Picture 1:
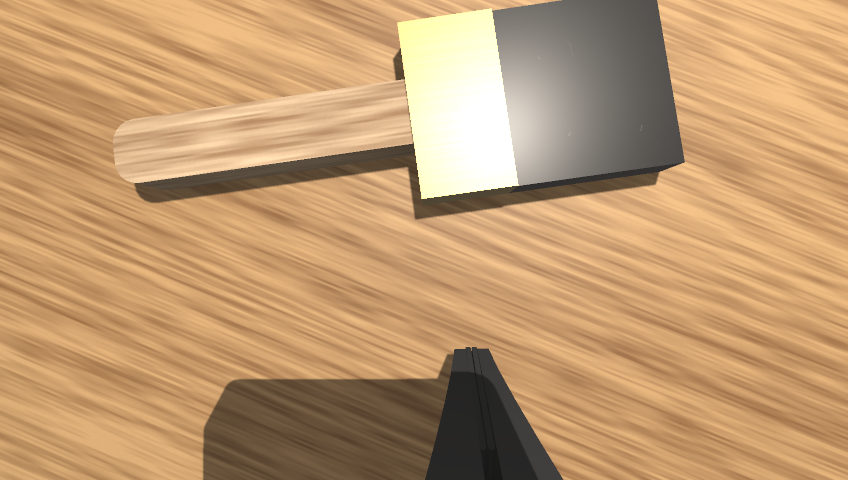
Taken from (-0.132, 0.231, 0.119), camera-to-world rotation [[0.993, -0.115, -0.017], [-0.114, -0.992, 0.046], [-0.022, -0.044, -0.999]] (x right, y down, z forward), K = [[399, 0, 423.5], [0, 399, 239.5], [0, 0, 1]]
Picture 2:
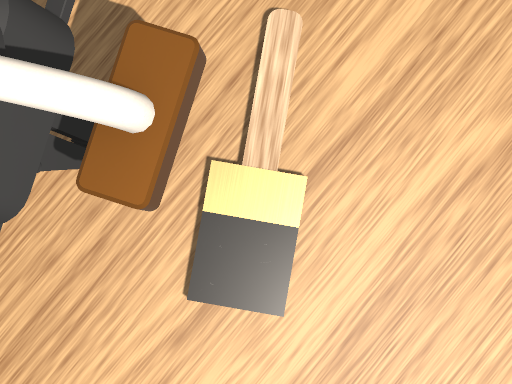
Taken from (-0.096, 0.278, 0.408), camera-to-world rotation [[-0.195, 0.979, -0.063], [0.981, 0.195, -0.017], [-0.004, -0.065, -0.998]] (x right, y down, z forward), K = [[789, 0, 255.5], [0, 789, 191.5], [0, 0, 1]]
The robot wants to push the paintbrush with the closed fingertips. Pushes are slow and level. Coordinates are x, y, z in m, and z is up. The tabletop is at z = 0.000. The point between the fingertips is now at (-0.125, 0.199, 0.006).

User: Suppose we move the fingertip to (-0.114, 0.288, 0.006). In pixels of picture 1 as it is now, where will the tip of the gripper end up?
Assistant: (472, 53)

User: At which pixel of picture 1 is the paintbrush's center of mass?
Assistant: (439, 114)

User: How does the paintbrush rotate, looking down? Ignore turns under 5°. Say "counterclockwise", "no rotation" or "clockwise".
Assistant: counterclockwise
